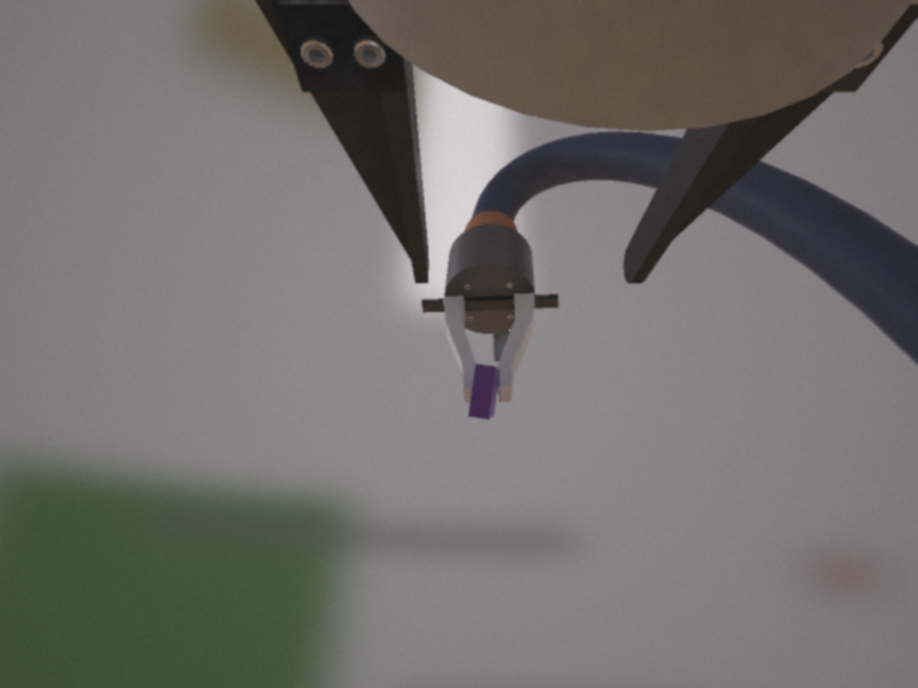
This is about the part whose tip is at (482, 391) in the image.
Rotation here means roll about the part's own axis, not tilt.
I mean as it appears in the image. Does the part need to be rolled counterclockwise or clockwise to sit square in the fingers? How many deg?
Counterclockwise, 9°
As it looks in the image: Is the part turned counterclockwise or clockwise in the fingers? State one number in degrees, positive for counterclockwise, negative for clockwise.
-9
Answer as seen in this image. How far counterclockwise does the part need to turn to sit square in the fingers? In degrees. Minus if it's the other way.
9
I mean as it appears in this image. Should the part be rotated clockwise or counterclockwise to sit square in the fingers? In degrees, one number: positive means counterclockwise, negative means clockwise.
9
